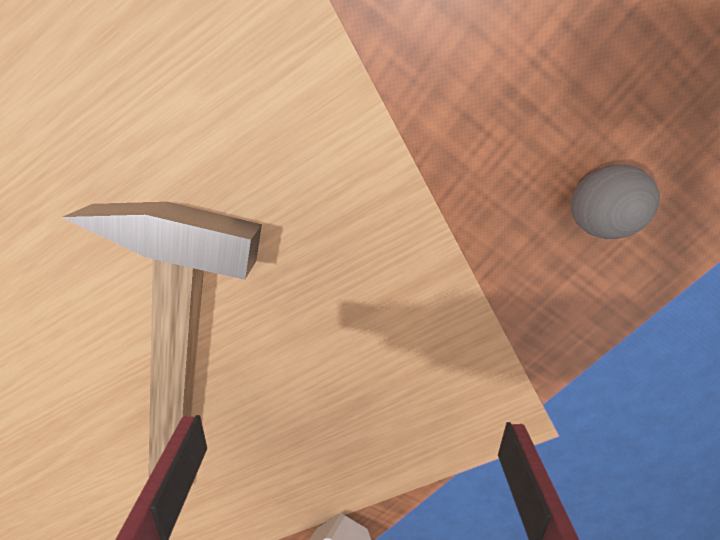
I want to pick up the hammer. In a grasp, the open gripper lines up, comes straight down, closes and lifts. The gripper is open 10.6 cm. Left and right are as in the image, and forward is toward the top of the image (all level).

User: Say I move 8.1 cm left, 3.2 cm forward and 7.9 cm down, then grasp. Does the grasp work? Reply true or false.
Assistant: true

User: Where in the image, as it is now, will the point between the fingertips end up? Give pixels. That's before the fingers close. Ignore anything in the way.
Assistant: [197, 261]
